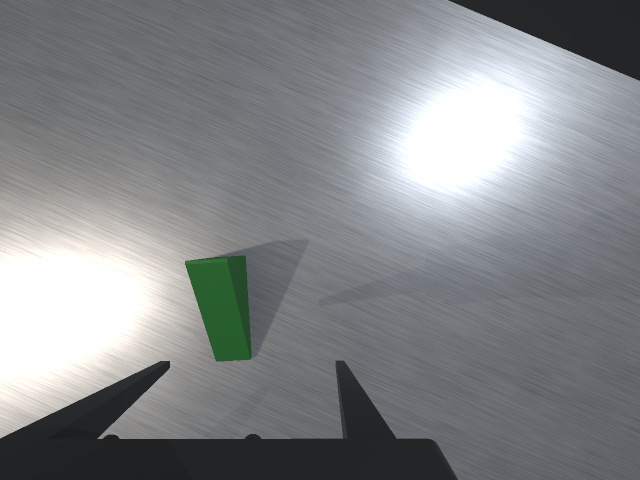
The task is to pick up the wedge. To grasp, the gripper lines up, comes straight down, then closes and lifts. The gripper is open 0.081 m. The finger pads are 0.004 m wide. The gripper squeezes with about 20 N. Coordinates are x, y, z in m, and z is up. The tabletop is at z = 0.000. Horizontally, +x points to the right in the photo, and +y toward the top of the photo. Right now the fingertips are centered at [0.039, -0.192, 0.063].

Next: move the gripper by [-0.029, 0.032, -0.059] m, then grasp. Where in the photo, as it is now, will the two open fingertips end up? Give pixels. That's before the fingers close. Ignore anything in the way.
[175, 281] and [289, 281]

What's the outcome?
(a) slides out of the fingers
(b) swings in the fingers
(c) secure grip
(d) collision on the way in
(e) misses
c

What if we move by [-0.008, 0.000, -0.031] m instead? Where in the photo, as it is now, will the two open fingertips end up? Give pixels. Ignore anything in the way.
[184, 341] and [318, 340]

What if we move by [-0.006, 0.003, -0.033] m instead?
[190, 336] and [323, 335]

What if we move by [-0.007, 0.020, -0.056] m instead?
[204, 298] and [320, 298]

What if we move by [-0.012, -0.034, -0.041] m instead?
[187, 388] and [313, 388]
